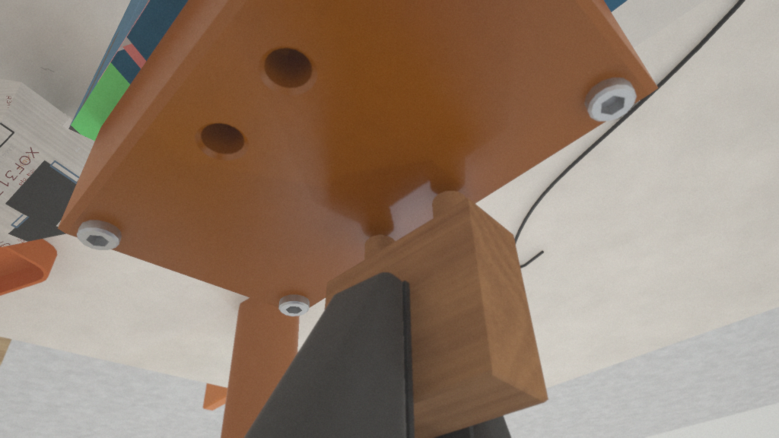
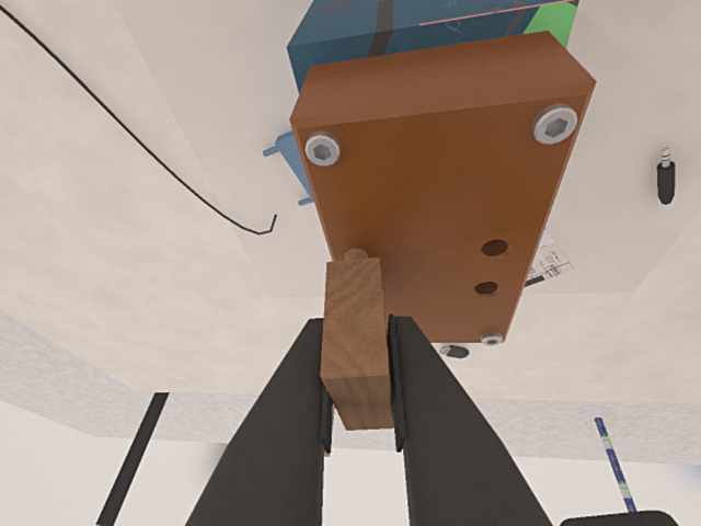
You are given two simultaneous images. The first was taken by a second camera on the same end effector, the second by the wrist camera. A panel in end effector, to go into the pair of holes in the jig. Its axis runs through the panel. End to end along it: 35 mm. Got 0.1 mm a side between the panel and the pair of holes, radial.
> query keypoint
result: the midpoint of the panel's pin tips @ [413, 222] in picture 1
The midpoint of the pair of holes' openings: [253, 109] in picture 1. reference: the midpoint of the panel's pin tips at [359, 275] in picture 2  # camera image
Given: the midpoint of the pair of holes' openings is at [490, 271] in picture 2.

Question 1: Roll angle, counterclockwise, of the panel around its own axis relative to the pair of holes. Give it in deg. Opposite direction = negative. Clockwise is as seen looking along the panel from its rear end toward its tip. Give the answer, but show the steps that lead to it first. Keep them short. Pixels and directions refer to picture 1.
Across its tip, its midline runs from [370, 249] to [462, 192]
Matched to the pair of holes, that would run from [371, 249] to [461, 191]
So it's rolled about 2° clockwise
Answer: -2
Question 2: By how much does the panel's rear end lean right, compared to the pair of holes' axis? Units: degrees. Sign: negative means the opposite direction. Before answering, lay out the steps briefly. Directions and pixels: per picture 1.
Tip at [413, 222]
30 mm back along its center line: [420, 387]
If it were straight, that would be at [433, 391]
The difference has a component of 14.0 px left
At about 7.15 px/mm, that's 14.0 / 7.15 = 2.0 mm
Its rear end leans asin(2.0 / 30) = 4° that way, so its tip points right
Answer: -4
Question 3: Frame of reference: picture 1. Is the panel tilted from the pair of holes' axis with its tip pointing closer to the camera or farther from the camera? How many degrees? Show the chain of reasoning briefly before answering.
Tip at [413, 222]
30 mm back along its center line: [420, 387]
If it were straight, that would be at [433, 391]
The difference has a component of 4.4 px closer to the camera
At about 2.73 px/mm, that's 4.4 / 2.73 = 1.6 mm
Its rear end leans asin(1.6 / 30) = 3° that way, so its tip points farther from the camera
Answer: Farther, 3°
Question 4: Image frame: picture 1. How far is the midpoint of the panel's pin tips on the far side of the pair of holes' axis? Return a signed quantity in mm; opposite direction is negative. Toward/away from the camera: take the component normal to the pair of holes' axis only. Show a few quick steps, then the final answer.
Picture 1: tip at [413, 222], pair of holes at [253, 109]
Picture 2: tip at [359, 275], pair of holes at [490, 271]
Let g be the gap along the axis, d the offset away from picture 1's camera, and s the offset to the right in picture 1
s ≈ 24.4 mm
In picture 1 it looks 13.7 mm out along the axis: 0.65 g + 0.73 d - 0.19 s = 13.7
In picture 2 it looks -5.9 mm out along the axis: 0.79 g - 0.56 d + 0.26 s = -5.9
Solving: g = 1.4 mm, d = 23.9 mm
Answer: 23.9
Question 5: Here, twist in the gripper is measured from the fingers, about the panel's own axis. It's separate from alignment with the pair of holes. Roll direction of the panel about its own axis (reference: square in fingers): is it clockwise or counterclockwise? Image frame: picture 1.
Counterclockwise
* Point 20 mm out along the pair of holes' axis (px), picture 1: [234, 225]
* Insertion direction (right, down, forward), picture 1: [-0.07, -0.78, 0.62]
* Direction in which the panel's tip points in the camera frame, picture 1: [-0.01, -0.75, 0.67]
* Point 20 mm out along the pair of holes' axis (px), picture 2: [507, 340]
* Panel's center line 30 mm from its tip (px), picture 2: [362, 384]
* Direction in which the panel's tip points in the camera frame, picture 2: [-0.01, -0.75, 0.67]
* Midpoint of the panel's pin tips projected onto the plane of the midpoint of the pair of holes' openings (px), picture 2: [359, 271]
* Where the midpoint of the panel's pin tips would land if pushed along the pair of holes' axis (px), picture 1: [412, 216]
